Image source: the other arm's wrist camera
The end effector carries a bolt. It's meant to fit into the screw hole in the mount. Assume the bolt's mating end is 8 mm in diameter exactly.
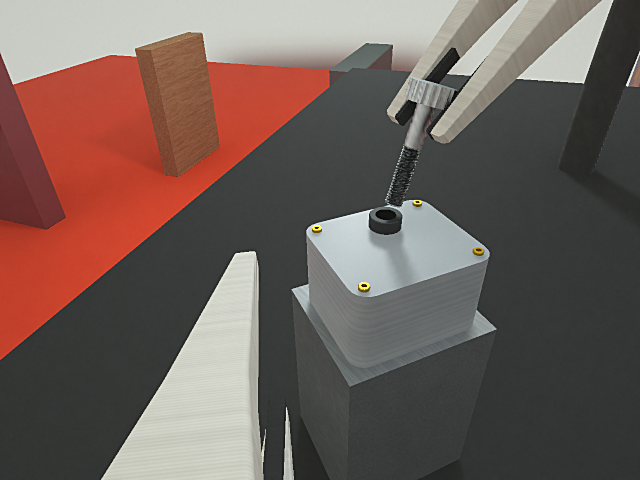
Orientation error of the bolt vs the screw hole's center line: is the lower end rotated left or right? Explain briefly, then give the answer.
Lower end at (393, 203)
50 mm back along its center line: (432, 88)
If it were straight, that would be at (403, 89)
The difference has a component of 30.0 px right
At about 2.63 px/mm, that's 30.0 / 2.63 = 11.4 mm
Its top leans asin(11.4 / 50) = 13° that way, so its lower end points left
Final answer: left

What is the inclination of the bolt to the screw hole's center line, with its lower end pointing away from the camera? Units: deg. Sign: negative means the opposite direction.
-11

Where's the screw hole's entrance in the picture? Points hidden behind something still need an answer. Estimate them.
(385, 214)

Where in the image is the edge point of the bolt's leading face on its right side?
(401, 206)

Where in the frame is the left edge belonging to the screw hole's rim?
(375, 213)

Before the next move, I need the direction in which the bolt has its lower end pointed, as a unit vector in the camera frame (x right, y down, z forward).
[-0.24, 0.88, 0.42]

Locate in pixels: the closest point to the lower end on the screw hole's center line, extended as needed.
(386, 206)

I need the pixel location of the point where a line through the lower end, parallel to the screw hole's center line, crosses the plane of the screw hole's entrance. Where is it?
(392, 212)
